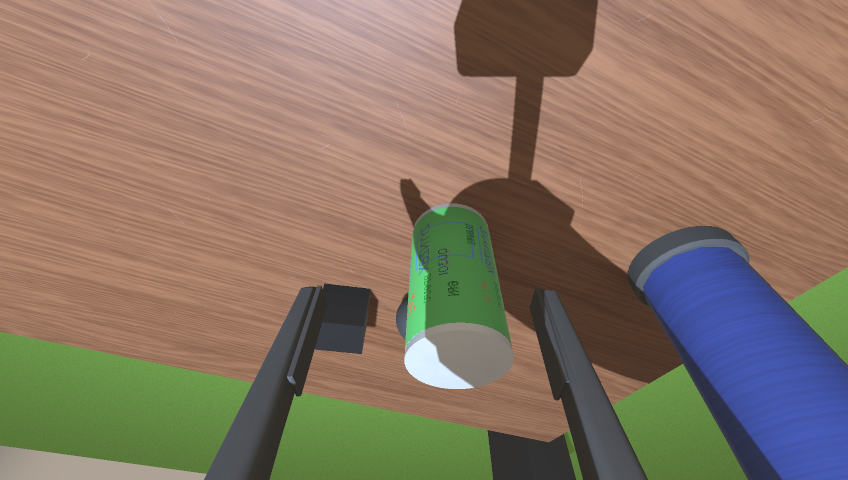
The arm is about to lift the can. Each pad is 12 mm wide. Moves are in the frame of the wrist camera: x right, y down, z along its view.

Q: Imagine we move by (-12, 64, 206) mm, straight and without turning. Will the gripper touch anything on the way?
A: Yes.
